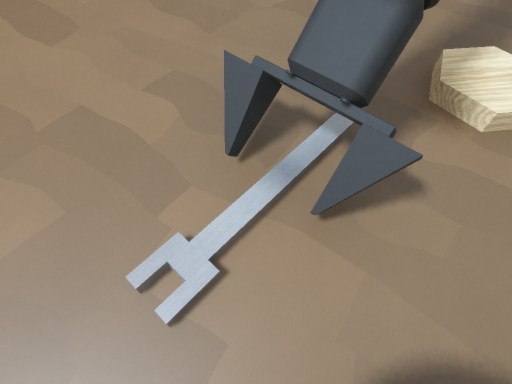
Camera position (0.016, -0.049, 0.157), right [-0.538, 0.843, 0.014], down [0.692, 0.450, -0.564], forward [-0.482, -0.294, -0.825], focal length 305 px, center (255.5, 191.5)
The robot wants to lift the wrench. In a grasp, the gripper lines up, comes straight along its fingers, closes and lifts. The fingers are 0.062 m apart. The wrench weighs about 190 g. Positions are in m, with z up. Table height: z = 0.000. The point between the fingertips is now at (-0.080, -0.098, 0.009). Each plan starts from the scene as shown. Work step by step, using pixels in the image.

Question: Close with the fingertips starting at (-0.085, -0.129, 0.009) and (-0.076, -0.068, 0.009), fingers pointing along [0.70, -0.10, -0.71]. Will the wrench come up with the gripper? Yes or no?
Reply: Open fingertips: (232, 156) and (312, 212)
Their height above the table: 0.009 m
Way in: clear.
The fingers overlap it by 0.005 m from their tips.
Width at the pads: 0.014 m
Once gripped, the pads press on it head-on.
Weight: about 190 g
Center of mass: (257, 200)
The pads can hold that.
Answer: Yes

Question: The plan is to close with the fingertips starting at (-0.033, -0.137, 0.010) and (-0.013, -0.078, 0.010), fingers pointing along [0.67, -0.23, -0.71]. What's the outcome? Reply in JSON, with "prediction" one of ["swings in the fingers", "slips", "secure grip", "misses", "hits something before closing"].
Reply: Open fingertips: (167, 208) and (232, 297)
Their height above the table: 0.010 m
Way in: clear.
The fingers overlap it by 0.004 m from their tips.
Width at the pads: 0.023 m
Once gripped, the pads press on it about 10° from head-on.
Weight: about 190 g
Center of mass: (257, 200)
The pads can hold that.
Answer: {"prediction": "secure grip"}

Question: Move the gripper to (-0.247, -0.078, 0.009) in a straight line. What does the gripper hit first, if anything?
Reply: Path of the gripper's tip: (270, 182) to (393, 59)
Height above the table: 0.009 m to 0.009 m
After 0.131 m, a finger hits the hexagonal block at (442, 82).
Answer: The hexagonal block
